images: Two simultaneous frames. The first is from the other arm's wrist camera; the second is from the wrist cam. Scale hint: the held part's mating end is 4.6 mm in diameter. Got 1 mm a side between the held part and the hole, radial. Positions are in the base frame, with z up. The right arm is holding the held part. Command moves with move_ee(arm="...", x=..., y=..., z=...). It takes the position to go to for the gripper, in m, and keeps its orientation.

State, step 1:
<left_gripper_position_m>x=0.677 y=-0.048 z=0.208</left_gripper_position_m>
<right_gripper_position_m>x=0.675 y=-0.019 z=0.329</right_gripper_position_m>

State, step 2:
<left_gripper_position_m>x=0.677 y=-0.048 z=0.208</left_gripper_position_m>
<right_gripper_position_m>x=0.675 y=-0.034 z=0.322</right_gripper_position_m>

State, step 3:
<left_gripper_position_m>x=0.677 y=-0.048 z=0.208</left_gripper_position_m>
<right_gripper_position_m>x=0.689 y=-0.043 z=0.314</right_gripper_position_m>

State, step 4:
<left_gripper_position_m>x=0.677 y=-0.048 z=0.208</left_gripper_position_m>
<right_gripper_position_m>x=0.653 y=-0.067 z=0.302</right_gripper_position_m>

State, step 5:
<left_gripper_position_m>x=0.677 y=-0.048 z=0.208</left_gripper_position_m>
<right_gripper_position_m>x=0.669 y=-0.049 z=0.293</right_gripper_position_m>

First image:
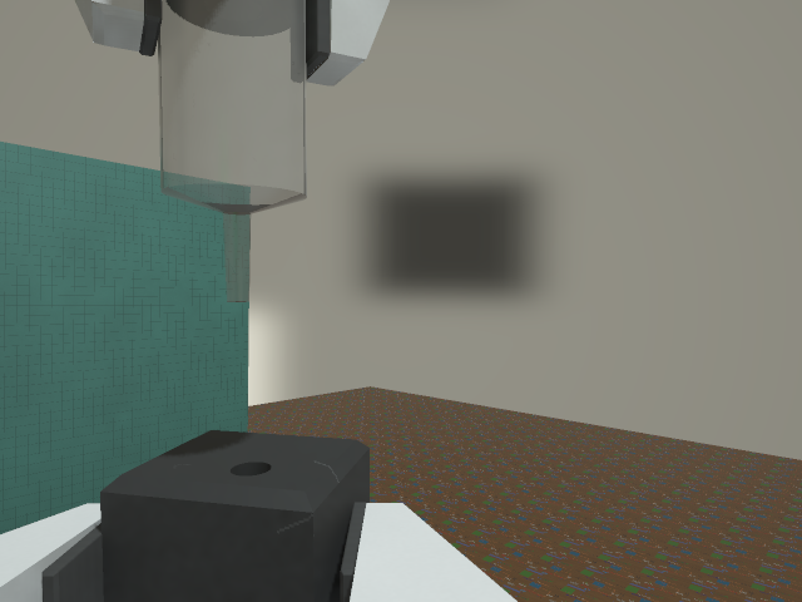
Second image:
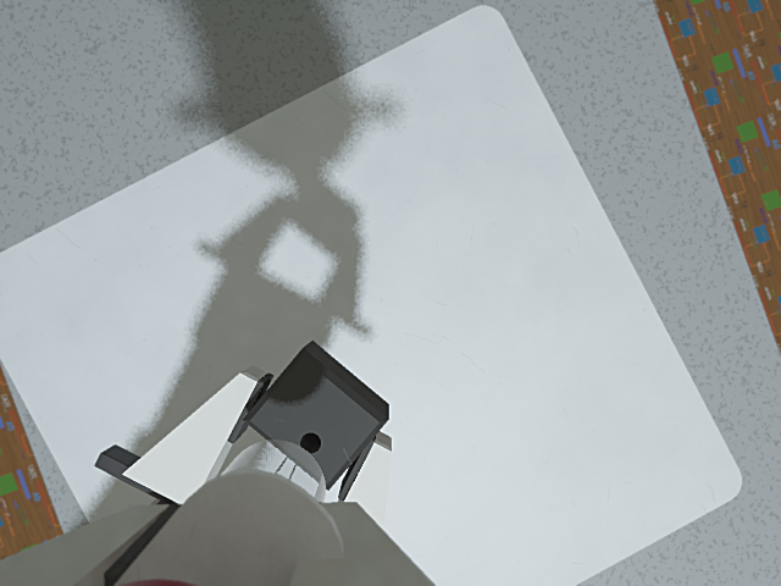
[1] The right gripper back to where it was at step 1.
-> move_ee(arm="right", x=0.675, y=-0.019, z=0.329)
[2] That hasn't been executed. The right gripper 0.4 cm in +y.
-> move_ee(arm="right", x=0.669, y=-0.045, z=0.293)
